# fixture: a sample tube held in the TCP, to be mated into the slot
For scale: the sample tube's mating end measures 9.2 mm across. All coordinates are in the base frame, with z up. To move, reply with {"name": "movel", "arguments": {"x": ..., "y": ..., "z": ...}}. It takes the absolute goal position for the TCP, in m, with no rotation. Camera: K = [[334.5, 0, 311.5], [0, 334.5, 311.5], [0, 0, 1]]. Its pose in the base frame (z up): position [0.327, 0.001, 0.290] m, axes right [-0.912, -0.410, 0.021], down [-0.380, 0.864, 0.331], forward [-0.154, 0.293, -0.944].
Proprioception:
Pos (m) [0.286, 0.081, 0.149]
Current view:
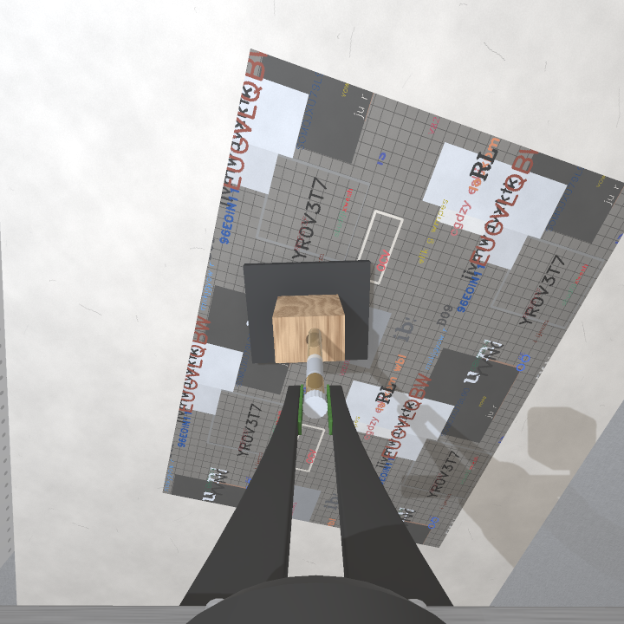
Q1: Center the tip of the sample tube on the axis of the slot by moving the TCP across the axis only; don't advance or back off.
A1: {"name": "movel", "arguments": {"x": 0.284, "y": 0.087, "z": 0.149}}
